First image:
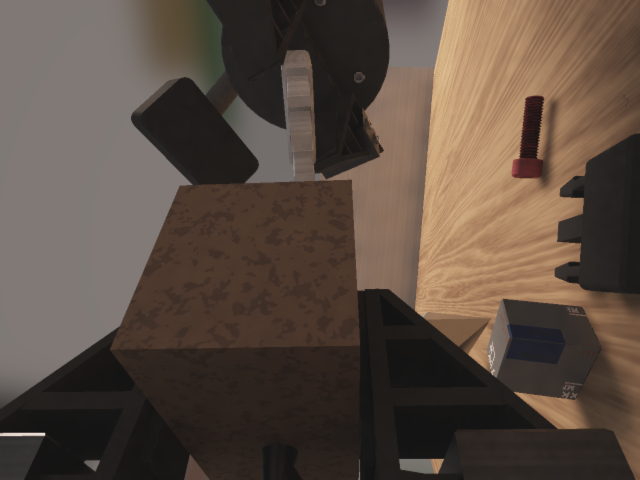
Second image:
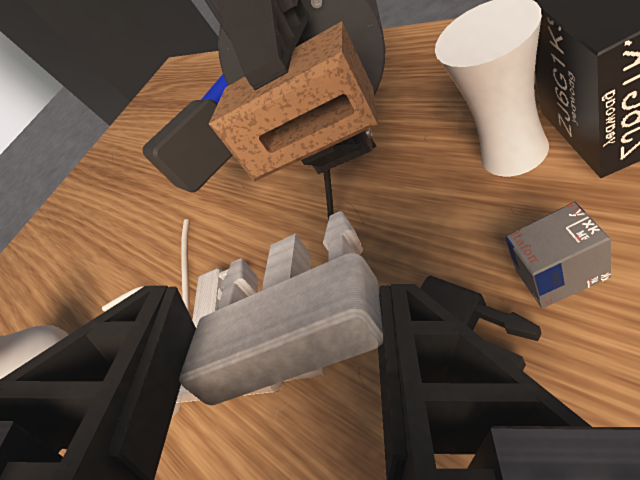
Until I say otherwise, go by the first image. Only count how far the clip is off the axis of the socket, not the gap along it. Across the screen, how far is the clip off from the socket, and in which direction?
1.2 mm to the left
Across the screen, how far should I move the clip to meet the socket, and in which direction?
1.2 mm to the right
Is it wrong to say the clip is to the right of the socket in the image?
Yes
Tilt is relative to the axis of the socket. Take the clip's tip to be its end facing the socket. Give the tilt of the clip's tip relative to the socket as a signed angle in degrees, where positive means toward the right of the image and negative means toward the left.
+5°
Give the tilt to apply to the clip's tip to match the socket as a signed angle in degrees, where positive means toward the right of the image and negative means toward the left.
-5°
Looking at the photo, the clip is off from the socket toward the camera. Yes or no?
No
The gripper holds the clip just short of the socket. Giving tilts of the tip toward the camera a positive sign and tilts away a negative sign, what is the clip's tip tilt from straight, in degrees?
+5°
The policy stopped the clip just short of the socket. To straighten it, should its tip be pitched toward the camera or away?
Its tip should be pitched away from the camera.
